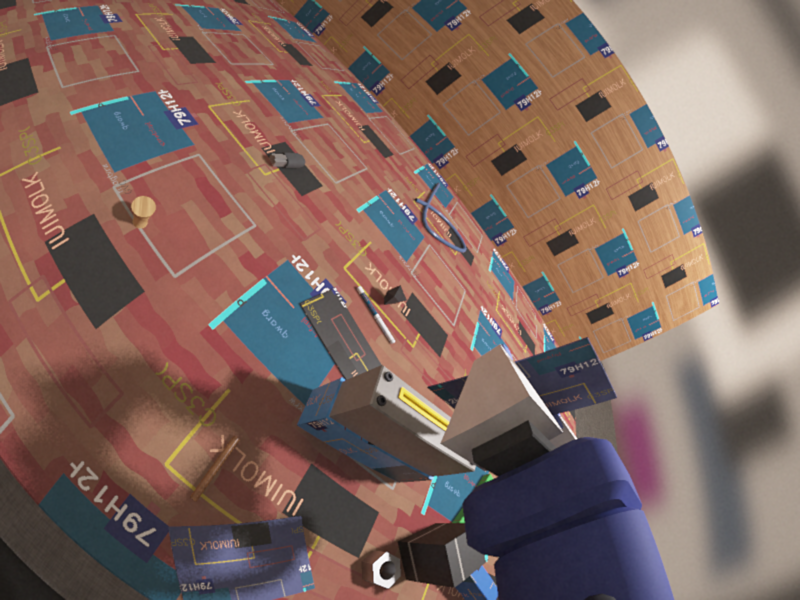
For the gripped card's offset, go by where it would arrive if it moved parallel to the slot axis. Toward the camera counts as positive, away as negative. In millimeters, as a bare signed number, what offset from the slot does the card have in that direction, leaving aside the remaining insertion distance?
3.9
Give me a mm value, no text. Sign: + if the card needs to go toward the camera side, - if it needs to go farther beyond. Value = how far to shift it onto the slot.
-3.9
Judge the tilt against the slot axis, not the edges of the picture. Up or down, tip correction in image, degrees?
Down 3.6°
